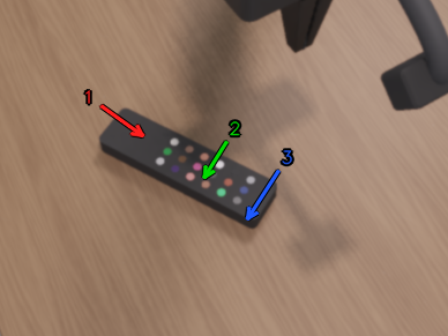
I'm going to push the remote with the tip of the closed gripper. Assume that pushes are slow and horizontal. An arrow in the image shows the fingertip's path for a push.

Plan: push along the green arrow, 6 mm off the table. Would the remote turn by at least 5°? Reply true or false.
true
